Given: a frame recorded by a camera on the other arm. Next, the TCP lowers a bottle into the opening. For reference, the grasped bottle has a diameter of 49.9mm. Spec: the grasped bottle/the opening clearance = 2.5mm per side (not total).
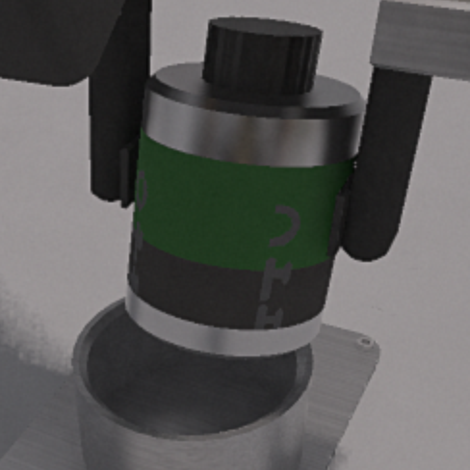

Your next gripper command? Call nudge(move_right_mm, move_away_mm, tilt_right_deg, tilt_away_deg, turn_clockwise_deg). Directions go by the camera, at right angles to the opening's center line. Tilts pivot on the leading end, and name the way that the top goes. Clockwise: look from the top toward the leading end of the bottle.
nudge(-7.6, -5.2, -7, -13, 0)
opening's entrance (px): (190, 354)
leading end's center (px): (220, 316)
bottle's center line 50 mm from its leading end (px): (250, 121)
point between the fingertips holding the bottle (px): (237, 214)
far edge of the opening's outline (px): (192, 291)
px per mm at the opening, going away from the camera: 2.5
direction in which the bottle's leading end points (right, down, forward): [-0.07, 0.86, 0.50]
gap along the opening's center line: 8 mm
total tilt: 15 degrees
